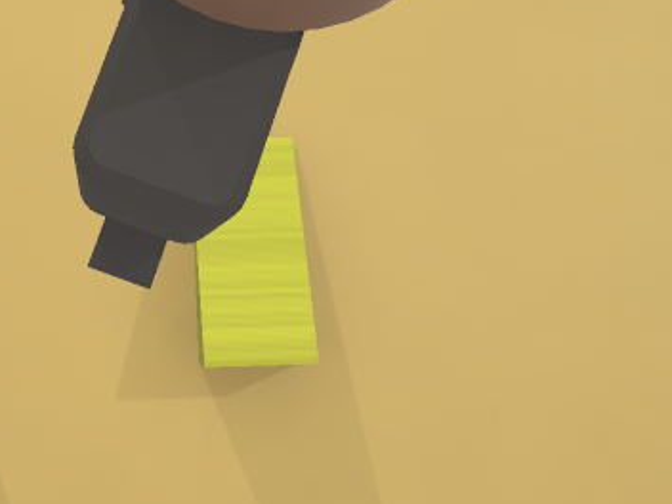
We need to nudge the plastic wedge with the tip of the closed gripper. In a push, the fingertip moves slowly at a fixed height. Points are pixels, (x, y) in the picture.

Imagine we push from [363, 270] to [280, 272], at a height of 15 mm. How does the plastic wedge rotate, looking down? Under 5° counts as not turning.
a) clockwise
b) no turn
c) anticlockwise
b
